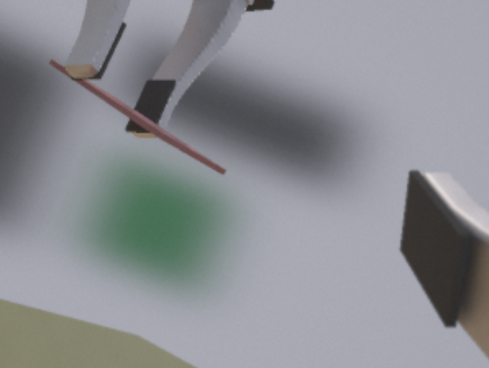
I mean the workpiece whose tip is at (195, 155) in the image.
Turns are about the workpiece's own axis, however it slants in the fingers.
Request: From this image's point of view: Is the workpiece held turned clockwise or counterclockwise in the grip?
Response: Counterclockwise
